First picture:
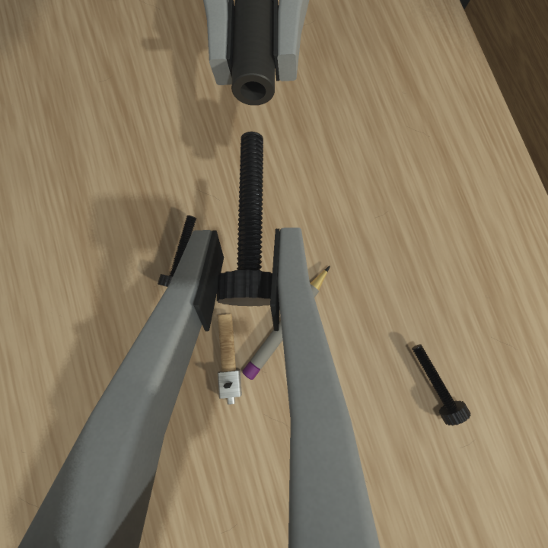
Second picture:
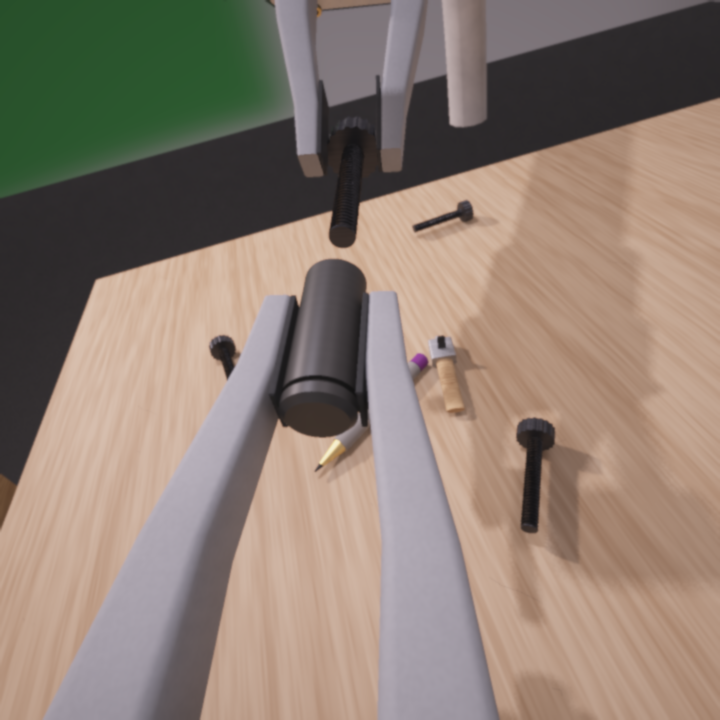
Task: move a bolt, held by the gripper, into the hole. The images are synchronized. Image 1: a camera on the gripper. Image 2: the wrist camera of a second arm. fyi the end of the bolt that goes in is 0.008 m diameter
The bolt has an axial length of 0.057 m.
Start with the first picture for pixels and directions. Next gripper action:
It's lined up and straight, so guide it straight in.
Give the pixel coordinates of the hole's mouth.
(253, 91)
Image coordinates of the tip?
(252, 137)
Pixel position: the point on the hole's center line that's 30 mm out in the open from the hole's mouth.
(251, 167)
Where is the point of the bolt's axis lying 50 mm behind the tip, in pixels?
(249, 280)
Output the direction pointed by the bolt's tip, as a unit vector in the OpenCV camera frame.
[0.00, -0.97, 0.24]
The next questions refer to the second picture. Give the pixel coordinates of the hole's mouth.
(336, 282)
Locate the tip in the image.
(342, 237)
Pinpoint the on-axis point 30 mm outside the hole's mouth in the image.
(345, 215)
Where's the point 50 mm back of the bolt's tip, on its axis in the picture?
(353, 152)
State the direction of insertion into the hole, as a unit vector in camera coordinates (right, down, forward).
[-0.05, 0.76, -0.65]
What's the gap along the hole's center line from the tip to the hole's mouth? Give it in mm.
18.8 mm
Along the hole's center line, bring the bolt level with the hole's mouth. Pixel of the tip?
(336, 282)
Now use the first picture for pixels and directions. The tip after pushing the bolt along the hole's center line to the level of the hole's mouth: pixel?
(253, 91)
